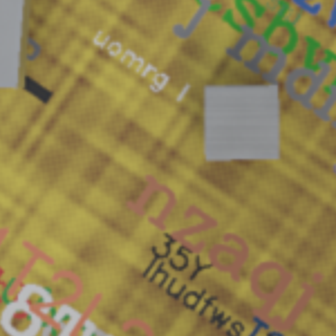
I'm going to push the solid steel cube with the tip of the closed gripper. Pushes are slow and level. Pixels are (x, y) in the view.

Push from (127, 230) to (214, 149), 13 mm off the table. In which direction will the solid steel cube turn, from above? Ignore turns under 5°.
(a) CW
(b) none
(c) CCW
b
